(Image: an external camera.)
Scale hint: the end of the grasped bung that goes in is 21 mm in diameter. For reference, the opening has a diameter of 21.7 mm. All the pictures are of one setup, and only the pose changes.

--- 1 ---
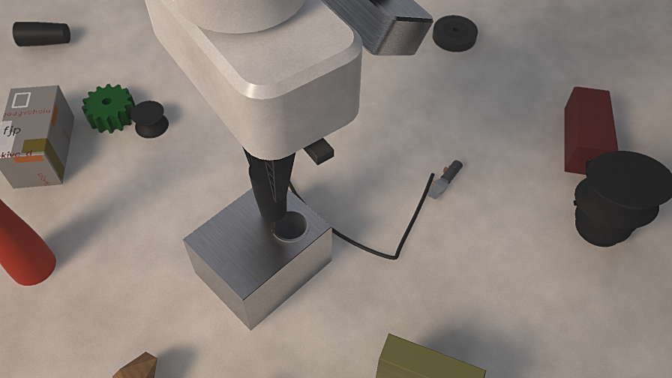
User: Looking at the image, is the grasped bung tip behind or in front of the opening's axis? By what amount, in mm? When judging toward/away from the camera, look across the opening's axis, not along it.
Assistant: 12.2 mm behind

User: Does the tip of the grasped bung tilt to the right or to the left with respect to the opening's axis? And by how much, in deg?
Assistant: 1° right

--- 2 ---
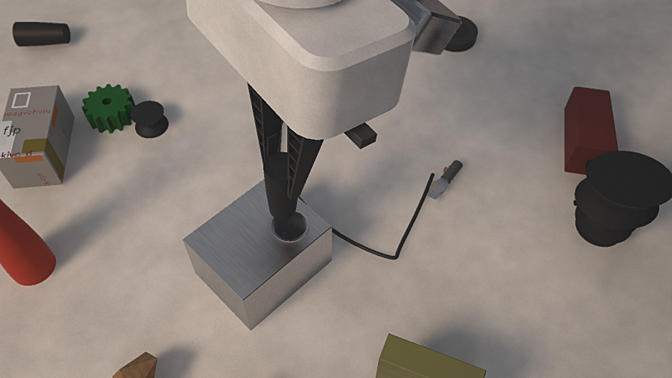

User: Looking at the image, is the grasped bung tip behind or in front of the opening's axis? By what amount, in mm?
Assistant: 9.4 mm behind

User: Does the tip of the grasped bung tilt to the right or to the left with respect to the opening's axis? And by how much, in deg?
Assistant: 3° left
